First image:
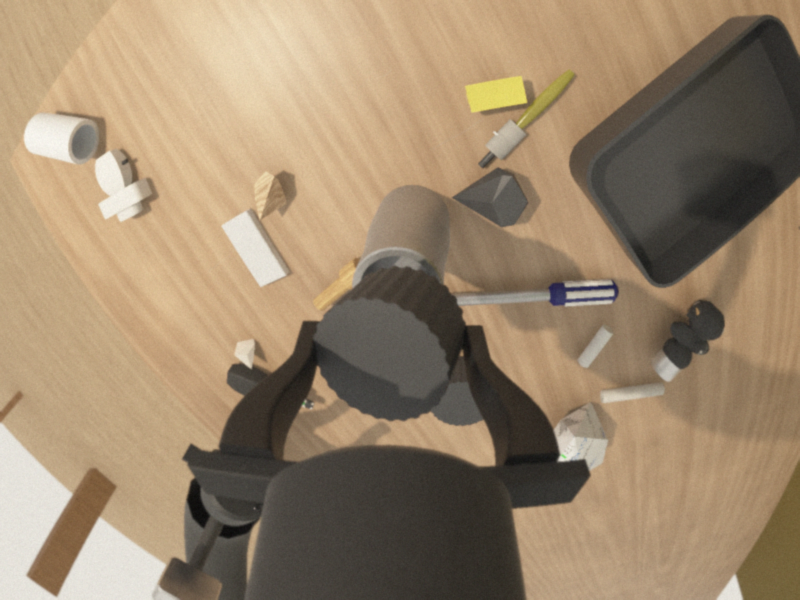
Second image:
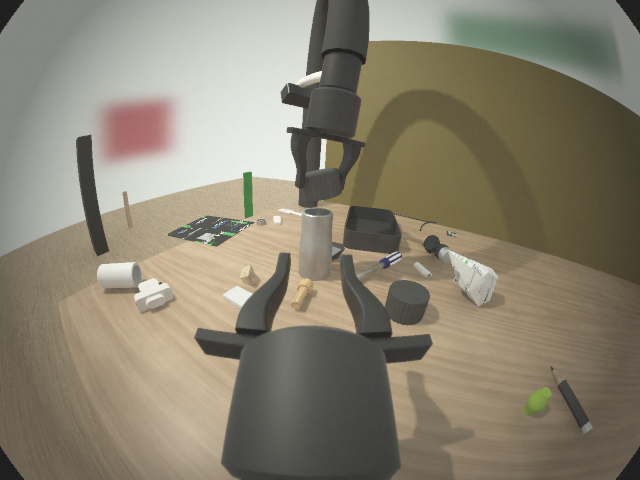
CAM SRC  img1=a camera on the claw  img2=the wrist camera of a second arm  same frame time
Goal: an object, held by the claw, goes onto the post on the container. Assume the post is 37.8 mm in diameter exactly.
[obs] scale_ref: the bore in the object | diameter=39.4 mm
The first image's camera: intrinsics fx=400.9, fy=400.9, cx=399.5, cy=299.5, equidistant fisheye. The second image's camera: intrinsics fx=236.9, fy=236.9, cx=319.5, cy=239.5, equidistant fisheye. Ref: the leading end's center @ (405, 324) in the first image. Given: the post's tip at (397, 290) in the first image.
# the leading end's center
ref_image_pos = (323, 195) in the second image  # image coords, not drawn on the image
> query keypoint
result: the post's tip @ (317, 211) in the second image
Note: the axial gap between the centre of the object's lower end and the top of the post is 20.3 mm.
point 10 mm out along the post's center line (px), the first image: (394, 303)
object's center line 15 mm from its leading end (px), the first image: (391, 344)
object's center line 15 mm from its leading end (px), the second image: (320, 182)
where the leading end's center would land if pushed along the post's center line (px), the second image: (322, 211)
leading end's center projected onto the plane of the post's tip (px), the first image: (409, 295)
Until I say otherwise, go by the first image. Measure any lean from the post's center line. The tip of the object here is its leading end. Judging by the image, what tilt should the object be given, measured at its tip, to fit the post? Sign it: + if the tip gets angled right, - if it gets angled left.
-13°
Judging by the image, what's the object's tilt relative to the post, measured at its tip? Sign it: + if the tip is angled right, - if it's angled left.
13°
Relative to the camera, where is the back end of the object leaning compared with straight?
Toward the camera
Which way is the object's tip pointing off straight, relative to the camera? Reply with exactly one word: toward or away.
away
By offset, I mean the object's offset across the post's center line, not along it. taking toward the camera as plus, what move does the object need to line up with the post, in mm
+1.3 mm
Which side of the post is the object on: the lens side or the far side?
the far side
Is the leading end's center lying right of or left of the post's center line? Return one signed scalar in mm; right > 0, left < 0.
5.4
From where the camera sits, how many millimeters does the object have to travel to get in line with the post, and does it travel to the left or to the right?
5.4 mm, to the left
